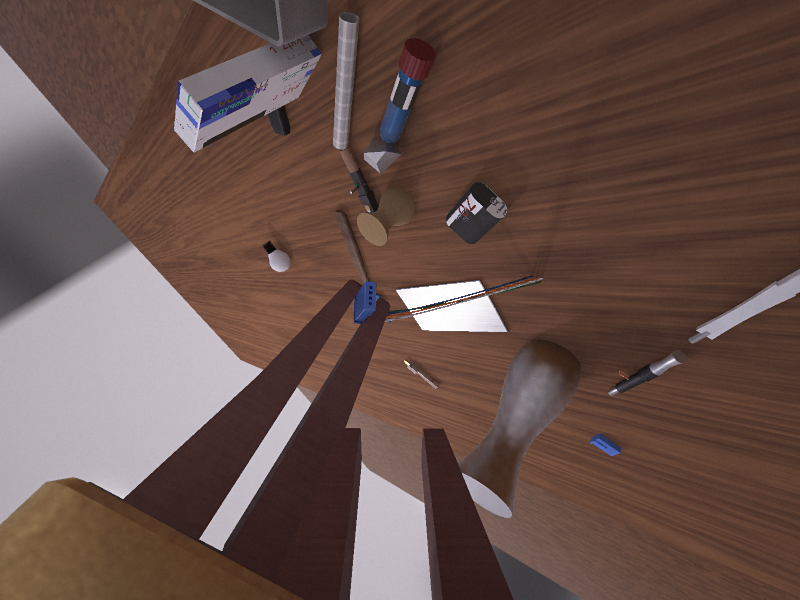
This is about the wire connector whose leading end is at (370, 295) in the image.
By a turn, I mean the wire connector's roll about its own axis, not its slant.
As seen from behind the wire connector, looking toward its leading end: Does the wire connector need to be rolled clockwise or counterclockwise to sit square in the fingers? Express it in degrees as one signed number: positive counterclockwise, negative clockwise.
28

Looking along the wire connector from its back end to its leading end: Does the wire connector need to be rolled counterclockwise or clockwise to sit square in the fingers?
counterclockwise

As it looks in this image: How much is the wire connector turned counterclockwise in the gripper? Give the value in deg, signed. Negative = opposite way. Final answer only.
28
